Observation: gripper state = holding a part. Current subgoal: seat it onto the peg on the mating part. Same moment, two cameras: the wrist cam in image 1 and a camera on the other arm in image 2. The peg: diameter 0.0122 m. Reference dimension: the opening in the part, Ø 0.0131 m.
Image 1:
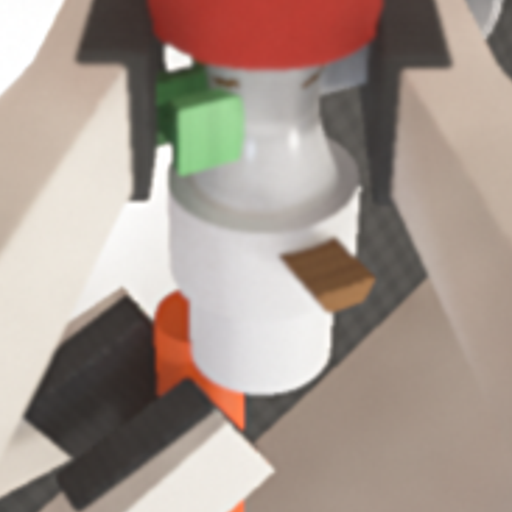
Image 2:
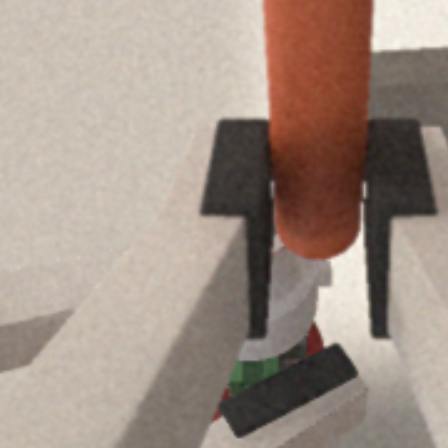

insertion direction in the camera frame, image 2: [0.00, -0.67, -0.74]
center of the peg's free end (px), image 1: x=199, y=313
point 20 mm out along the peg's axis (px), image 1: x=196, y=198
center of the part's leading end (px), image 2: x=240, y=211
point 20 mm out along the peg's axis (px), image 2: x=318, y=288
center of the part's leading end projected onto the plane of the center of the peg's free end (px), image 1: x=260, y=356

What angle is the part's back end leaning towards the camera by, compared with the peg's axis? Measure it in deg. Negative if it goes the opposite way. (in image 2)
0.0
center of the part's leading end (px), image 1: x=260, y=347

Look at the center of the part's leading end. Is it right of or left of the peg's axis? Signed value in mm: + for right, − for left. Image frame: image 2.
-11.1

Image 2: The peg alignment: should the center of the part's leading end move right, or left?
right

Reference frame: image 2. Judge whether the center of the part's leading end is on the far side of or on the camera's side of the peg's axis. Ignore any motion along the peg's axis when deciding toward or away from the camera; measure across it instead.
far side

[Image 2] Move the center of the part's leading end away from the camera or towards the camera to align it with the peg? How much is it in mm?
towards, 3.8 mm
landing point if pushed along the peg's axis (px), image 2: x=239, y=205
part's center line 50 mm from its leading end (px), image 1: x=265, y=9
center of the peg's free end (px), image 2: x=318, y=223
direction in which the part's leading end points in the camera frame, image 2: [0.00, -0.67, -0.74]

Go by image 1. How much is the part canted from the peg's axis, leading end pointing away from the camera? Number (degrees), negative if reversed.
0.0

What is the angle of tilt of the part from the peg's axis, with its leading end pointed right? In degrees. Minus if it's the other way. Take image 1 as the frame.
0.0
